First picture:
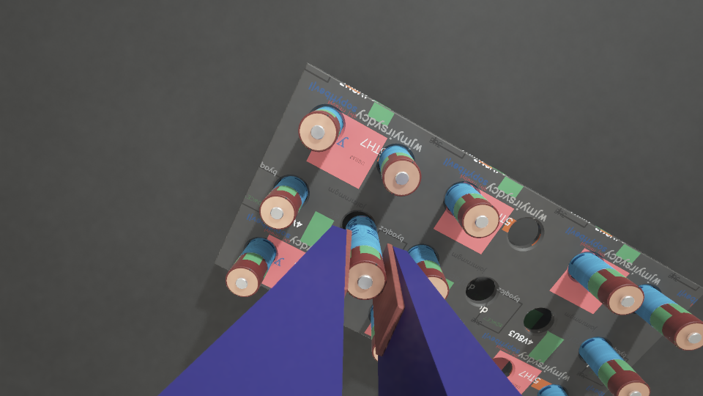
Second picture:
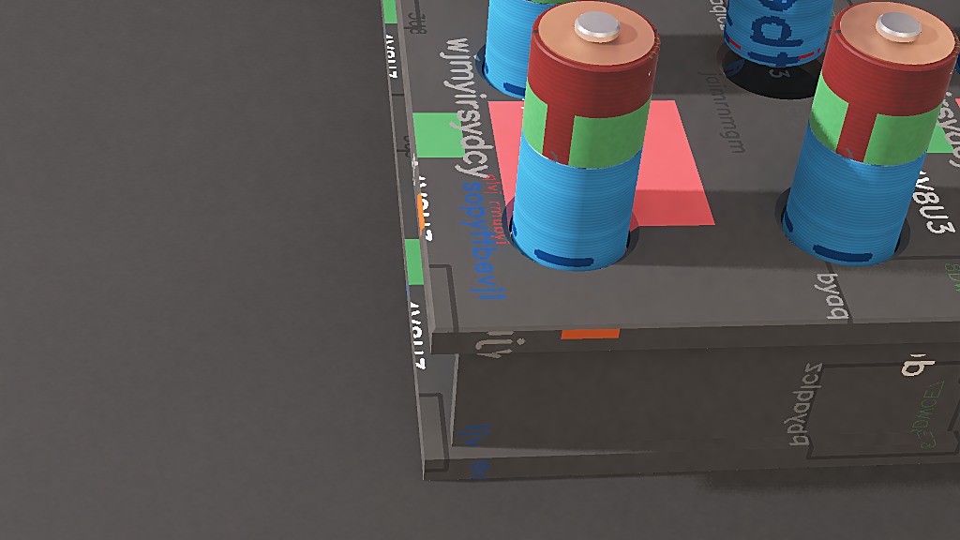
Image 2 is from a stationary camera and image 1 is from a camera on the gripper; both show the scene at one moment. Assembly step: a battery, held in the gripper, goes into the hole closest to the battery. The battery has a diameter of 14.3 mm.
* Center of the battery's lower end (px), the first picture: [361, 230]
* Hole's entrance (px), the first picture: [357, 227]
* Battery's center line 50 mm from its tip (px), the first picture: [364, 281]
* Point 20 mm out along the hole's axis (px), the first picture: [356, 244]
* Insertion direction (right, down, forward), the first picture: [0.04, -0.31, 0.95]
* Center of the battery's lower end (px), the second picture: [773, 40]
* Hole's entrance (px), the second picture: [775, 64]
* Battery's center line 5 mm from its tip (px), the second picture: [778, 9]
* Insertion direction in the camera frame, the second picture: [-0.06, 0.74, 0.67]
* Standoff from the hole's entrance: 3 mm
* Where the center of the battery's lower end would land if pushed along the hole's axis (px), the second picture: [769, 58]
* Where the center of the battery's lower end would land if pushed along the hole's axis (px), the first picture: [361, 227]
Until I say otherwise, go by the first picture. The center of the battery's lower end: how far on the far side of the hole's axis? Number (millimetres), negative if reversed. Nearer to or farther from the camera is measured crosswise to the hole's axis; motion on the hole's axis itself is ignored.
0
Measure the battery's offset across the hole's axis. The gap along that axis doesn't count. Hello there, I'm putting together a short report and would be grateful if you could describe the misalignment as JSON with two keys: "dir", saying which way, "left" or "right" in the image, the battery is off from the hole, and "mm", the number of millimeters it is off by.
{"dir": "right", "mm": 2}
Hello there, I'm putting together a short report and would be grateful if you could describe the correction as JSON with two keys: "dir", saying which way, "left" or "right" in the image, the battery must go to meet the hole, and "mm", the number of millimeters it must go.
{"dir": "left", "mm": 2}
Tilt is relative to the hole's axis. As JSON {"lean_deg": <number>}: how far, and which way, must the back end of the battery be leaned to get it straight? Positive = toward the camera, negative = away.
{"lean_deg": -2}
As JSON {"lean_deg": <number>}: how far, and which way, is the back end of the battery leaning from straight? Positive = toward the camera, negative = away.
{"lean_deg": 2}
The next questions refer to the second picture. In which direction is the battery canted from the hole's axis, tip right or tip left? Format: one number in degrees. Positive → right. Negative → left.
3
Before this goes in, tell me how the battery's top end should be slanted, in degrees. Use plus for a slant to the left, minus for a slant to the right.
-3°
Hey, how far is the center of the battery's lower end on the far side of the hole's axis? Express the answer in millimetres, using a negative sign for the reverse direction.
1
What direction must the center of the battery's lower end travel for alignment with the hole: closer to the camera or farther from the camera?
Closer
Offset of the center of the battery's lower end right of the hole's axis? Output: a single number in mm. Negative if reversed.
-1
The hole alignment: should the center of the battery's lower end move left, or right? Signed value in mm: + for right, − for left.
1
